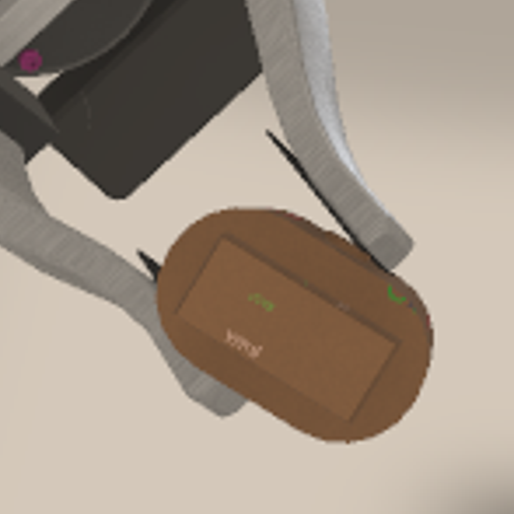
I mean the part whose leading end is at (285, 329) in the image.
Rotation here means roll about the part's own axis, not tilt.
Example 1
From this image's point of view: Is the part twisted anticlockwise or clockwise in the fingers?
anticlockwise
